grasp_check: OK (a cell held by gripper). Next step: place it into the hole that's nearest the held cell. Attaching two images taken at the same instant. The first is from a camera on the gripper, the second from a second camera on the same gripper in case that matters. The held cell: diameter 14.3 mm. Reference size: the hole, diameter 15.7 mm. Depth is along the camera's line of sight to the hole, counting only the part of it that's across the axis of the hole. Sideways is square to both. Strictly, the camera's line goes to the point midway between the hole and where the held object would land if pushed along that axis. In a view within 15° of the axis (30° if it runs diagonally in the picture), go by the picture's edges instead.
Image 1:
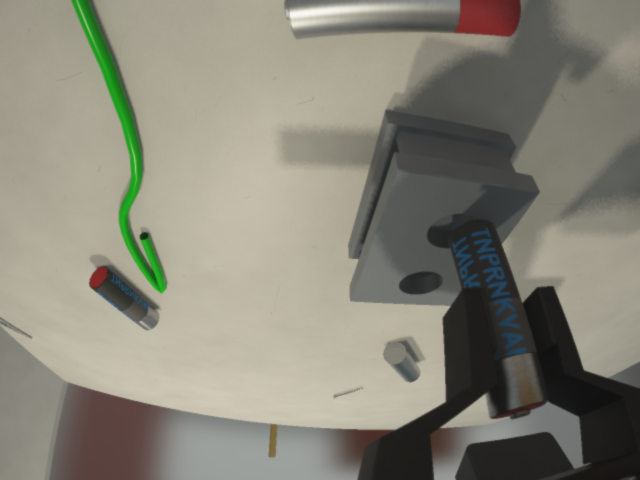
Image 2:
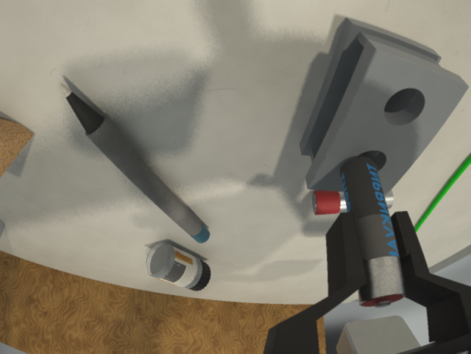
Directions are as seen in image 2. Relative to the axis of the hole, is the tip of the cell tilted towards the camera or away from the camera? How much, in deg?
2.4 degrees away
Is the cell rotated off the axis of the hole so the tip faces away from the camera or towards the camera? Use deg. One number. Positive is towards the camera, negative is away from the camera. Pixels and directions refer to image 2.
-2.4
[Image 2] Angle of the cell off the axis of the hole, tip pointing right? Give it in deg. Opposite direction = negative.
2.2
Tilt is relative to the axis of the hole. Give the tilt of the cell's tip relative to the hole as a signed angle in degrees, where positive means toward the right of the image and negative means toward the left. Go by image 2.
+2.2°
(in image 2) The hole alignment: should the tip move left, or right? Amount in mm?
4.8 mm right
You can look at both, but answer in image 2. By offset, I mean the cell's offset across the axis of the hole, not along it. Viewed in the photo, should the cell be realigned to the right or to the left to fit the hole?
Right
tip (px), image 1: [471, 234]
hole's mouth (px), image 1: [453, 231]
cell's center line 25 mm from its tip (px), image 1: [496, 314]
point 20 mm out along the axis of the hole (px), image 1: [468, 293]
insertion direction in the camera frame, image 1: [0.02, -0.79, 0.61]
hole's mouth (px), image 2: [368, 164]
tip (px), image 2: [357, 168]
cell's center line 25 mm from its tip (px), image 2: [371, 227]
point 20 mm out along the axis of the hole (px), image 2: [382, 208]
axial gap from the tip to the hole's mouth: 1.7 mm
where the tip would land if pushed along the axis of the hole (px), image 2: [356, 165]
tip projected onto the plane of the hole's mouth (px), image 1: [470, 230]
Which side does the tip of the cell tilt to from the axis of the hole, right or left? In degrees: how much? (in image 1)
2.4 degrees left
